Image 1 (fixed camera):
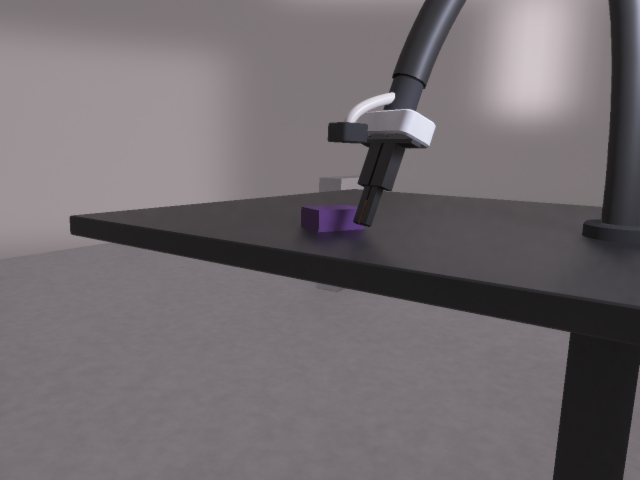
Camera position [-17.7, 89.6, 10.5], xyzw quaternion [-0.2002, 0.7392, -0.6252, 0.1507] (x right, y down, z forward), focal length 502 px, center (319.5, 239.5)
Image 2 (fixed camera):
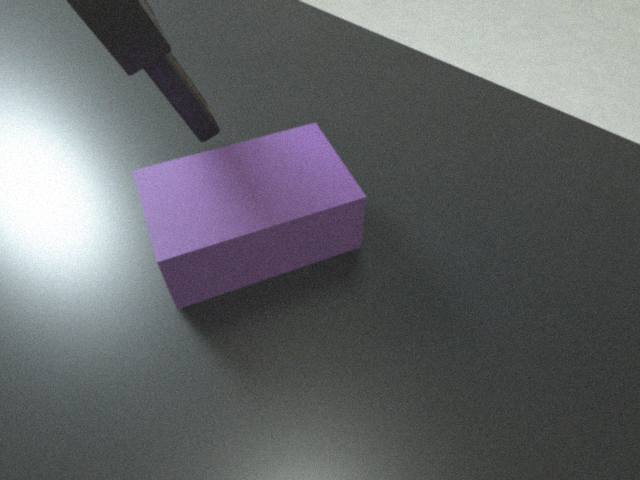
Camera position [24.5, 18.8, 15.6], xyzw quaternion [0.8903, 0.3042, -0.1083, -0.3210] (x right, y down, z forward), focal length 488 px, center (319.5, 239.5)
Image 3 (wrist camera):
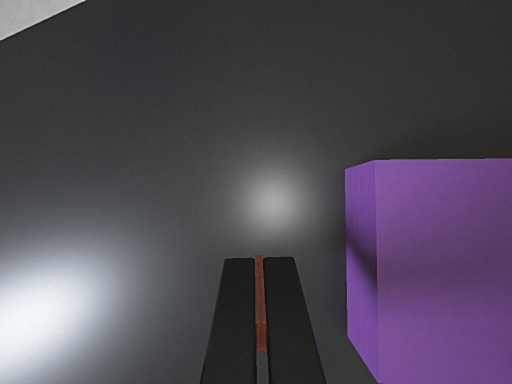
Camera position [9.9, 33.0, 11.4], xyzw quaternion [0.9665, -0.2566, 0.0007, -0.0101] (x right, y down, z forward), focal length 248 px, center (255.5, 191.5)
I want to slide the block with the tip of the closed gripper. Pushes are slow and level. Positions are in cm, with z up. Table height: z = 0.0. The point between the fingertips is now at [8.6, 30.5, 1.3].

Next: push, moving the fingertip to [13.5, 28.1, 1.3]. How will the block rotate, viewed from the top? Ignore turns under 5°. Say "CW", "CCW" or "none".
none
